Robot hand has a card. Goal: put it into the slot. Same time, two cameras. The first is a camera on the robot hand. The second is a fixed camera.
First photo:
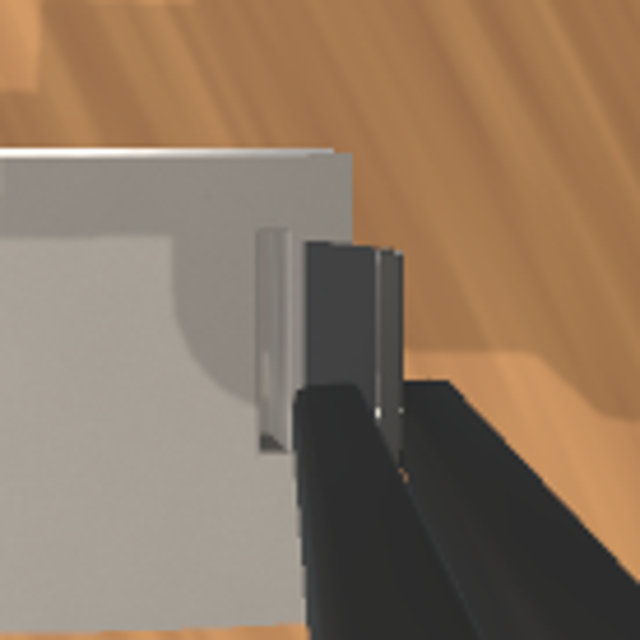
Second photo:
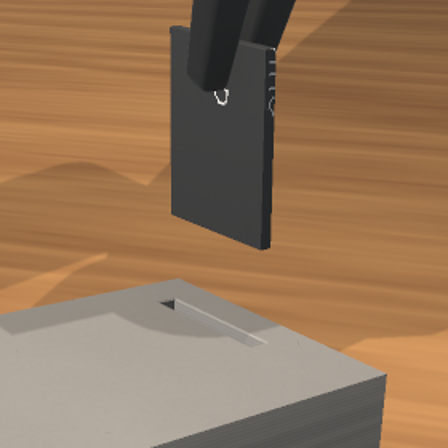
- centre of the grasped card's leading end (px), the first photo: [314, 358]
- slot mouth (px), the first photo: [275, 343]
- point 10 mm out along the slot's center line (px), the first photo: [293, 352]
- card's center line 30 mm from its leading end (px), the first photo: [384, 399]
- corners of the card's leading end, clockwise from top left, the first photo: [304, 242], [324, 241], [323, 473], [303, 474]
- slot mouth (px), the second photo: [211, 321]
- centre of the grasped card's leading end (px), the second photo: [219, 231]
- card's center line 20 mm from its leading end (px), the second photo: [220, 112]
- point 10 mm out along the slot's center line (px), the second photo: [213, 266]
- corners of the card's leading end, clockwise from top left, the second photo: [171, 215], [180, 213], [270, 248], [260, 251]
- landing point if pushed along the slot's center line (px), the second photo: [215, 320]
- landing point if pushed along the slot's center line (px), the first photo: [283, 343]
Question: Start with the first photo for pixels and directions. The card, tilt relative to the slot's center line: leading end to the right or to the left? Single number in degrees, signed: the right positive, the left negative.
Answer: 2
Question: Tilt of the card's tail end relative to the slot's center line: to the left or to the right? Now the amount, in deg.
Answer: left, 2°
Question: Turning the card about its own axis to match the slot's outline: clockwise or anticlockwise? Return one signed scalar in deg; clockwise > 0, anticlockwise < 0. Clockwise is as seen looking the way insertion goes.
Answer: 0
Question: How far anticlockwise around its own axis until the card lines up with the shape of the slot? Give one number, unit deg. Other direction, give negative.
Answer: 0
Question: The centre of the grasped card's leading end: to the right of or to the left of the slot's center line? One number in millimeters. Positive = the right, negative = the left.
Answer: 1
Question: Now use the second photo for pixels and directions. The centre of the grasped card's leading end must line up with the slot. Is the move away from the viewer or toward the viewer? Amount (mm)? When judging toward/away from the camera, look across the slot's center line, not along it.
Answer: toward, 1 mm
